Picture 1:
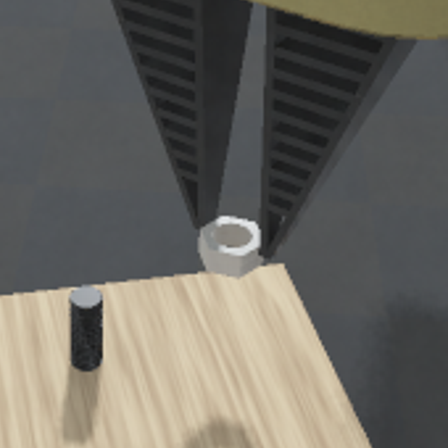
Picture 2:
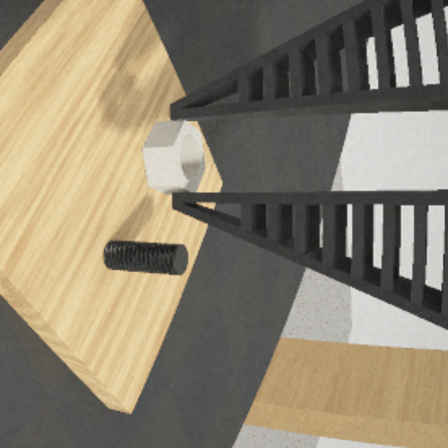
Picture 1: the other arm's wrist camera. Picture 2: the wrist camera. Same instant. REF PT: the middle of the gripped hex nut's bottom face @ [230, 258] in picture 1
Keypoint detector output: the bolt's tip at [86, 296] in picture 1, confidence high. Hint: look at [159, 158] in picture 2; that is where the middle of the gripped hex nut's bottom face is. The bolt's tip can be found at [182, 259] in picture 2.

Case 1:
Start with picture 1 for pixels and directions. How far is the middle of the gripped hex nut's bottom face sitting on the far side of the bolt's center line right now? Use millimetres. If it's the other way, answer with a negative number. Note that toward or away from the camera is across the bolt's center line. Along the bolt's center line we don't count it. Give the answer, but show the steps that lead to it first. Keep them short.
Picture 1: leading end at [230, 258], bolt at [86, 296]
Picture 2: leading end at [159, 158], bolt at [182, 259]
Let g be the gap along the axis, d the offset away from picture 1's camera, and s the offset to the right in picture 1
s ≈ 32.1 mm
In picture 1 it looks 8.5 mm out along the axis: 0.75 g + 0.66 d - 0.05 s = 8.5
In picture 2 it looks -5.7 mm out along the axis: 0.9 g - 0.34 d - 0.28 s = -5.7
Solving: g = 6.6 mm, d = 7.8 mm
So: +7.8

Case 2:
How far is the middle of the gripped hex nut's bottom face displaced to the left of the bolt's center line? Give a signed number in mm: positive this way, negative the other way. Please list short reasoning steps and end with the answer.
Leading end at [230, 258], bolt at [86, 296]
Gap along the axis ≈ 6.7 mm
Pushed straight on, it lands at [227, 281]
Its miss has a component of 140.6 px to the right
Scale that way ≈ 4.38 px/mm
Offset = 140.6 / 4.38 = 32.1 mm
So: -32.1
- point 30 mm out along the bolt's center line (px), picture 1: [86, 190]
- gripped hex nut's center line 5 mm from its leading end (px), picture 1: [231, 241]
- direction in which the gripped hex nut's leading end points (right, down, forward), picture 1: [0.03, 0.77, 0.64]
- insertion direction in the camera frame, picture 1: [0.03, 0.77, 0.64]
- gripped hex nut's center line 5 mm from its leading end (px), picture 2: [182, 158]
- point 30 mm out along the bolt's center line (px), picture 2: [303, 266]
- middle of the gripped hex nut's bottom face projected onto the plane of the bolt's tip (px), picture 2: [130, 160]

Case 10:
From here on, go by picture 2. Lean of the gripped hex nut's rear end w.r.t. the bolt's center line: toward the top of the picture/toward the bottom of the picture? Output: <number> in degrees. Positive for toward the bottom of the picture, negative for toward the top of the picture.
0
